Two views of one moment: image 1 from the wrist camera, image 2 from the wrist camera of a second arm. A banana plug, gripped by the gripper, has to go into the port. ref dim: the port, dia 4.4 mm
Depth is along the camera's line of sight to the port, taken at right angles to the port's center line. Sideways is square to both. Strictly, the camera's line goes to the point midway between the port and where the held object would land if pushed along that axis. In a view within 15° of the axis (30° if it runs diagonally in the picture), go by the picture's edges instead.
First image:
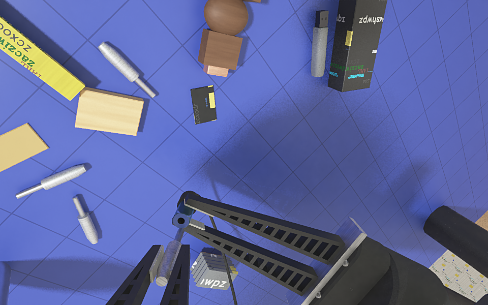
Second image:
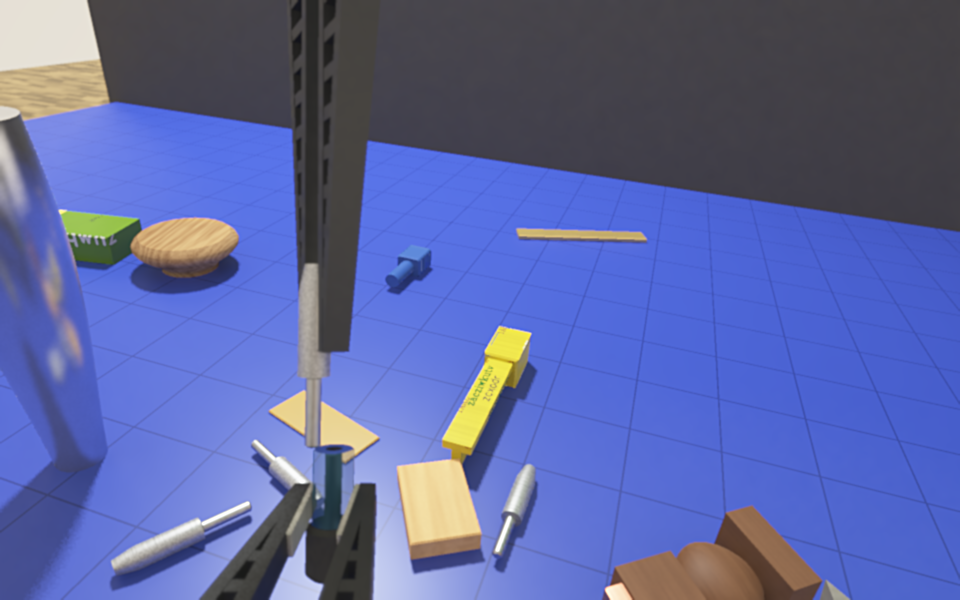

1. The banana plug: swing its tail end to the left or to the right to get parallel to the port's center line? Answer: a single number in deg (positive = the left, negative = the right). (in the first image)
0
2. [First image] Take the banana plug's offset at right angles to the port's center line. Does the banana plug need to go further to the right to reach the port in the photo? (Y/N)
N
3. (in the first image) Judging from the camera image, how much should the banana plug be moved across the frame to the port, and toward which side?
2.2 mm toward the left
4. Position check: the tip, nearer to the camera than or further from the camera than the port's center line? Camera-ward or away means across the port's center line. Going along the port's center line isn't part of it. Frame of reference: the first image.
Further
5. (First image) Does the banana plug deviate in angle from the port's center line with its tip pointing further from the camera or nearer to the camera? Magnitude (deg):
0 degrees
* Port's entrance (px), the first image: x=181, y=220
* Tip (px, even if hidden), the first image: x=181, y=230
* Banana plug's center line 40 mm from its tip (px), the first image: x=164, y=272
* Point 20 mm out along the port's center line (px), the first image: x=173, y=238
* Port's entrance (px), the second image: x=334, y=448
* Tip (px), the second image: x=312, y=446
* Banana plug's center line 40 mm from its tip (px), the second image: x=315, y=289
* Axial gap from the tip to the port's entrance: 1.2 mm
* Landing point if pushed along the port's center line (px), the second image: x=312, y=451
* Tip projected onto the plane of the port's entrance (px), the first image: x=181, y=229
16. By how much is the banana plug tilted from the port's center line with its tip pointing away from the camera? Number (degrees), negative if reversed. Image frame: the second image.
0
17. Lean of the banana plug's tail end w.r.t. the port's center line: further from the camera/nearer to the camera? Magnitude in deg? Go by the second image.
0 degrees
